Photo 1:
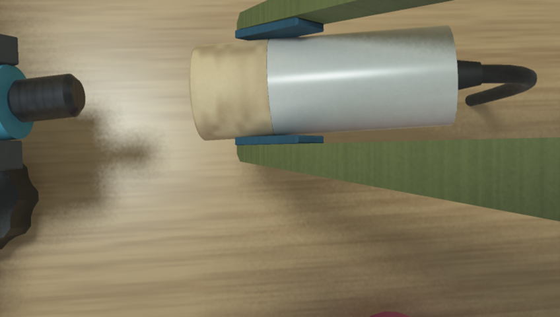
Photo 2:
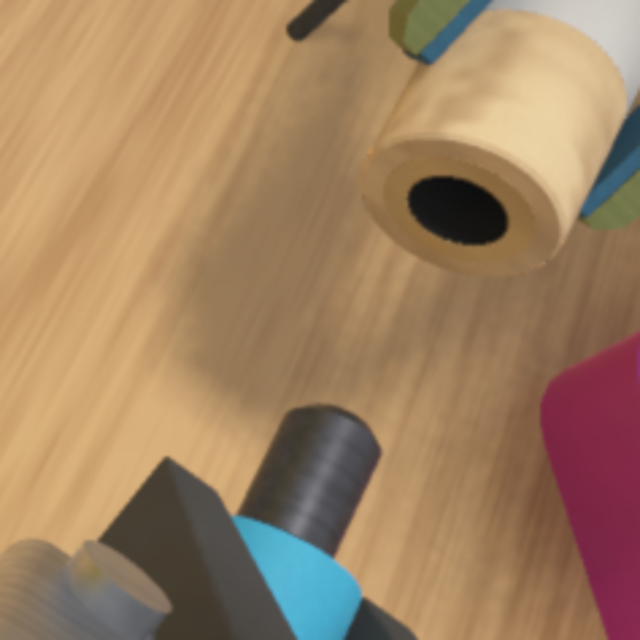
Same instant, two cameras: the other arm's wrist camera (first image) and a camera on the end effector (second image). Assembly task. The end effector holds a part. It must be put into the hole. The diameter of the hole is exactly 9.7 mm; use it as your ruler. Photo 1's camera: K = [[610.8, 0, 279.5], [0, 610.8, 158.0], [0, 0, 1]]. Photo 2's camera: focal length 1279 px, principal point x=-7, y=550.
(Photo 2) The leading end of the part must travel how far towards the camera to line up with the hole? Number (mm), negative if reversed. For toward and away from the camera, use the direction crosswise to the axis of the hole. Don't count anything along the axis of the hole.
-2
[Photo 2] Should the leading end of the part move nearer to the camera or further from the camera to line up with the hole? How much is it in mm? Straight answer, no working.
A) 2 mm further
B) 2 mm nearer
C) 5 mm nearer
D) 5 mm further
A
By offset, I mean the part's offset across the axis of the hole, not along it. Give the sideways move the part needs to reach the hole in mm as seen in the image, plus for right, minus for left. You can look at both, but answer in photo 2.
+1 mm
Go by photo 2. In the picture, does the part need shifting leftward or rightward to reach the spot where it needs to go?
It needs shifting rightward.
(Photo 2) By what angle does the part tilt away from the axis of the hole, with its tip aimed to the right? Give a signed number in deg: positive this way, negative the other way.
-2
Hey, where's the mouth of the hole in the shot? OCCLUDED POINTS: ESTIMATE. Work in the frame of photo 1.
x=200, y=93
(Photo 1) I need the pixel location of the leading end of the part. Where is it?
x=78, y=94
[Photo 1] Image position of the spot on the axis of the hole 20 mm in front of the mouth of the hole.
x=107, y=99
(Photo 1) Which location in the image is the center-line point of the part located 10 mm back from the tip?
x=33, y=99
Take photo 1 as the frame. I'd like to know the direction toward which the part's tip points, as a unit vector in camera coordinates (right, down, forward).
[0.99, -0.10, -0.11]
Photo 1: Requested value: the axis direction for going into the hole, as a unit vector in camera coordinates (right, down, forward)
[0.99, -0.06, -0.11]
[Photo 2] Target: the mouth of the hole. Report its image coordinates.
x=457, y=211
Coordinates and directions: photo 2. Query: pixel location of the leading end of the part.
x=338, y=423
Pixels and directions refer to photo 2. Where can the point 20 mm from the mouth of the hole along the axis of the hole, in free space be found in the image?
x=367, y=384
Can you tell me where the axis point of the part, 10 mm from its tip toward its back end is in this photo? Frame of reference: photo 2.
x=291, y=521
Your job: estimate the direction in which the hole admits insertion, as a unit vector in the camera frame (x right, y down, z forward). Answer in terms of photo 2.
[0.49, -0.84, 0.24]
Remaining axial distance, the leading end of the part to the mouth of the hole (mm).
26 mm
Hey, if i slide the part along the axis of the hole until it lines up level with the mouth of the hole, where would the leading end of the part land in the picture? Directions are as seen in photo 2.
x=455, y=198
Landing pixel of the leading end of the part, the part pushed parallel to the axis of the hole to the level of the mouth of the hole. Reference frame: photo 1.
x=199, y=85
